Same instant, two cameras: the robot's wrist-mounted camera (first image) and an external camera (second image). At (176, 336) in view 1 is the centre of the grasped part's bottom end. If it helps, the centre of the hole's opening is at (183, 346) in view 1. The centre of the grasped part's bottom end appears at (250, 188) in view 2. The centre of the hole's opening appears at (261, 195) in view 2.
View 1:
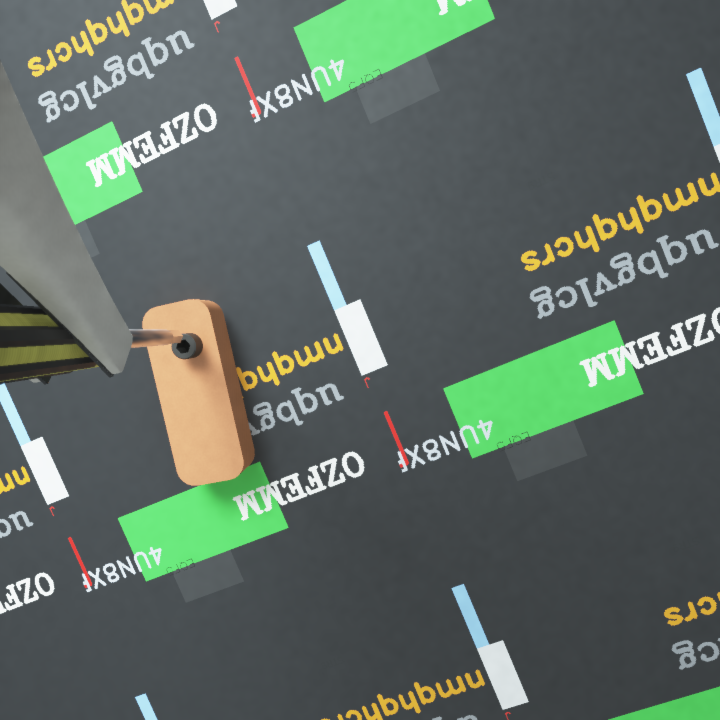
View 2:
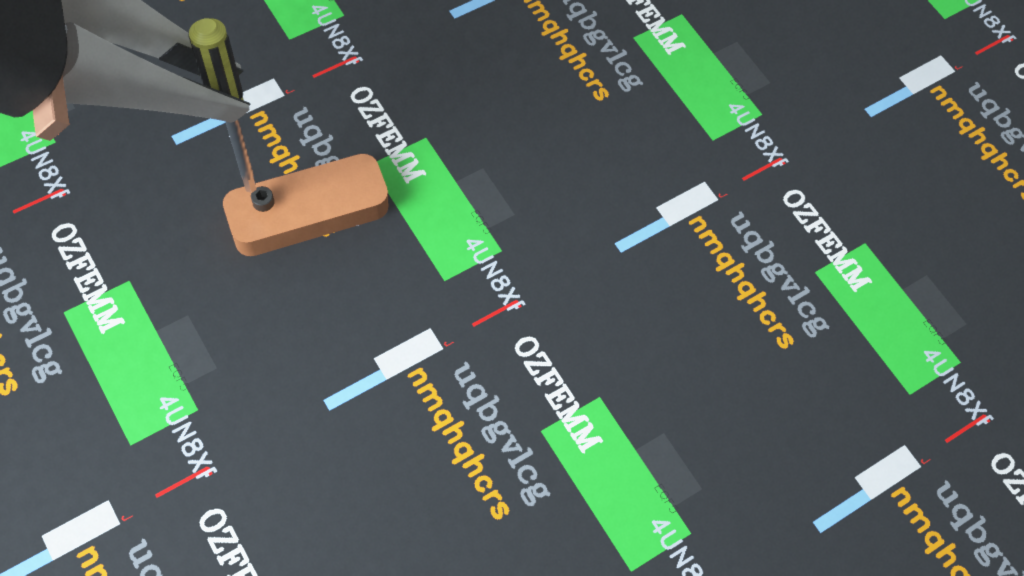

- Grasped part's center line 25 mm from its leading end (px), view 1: (147, 338)
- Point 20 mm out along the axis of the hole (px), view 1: (156, 349)
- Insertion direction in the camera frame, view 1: [0.10, -0.08, 0.99]
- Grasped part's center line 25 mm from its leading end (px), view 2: (241, 154)
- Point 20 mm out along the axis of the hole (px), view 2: (255, 173)
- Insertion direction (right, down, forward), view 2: [-0.07, 0.41, 0.91]
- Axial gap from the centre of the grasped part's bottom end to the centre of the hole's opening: 6 mm
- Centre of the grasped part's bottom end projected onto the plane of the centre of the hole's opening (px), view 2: (252, 195)
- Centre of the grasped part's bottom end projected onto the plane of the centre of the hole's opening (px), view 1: (183, 336)
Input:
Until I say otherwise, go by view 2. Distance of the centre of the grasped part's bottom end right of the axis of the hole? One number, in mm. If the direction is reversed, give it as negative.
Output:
-4
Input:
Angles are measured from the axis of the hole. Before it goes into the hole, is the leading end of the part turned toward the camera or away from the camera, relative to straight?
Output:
toward
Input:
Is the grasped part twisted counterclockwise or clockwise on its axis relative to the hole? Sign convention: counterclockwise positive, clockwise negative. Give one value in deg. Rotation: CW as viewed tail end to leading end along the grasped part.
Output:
-5
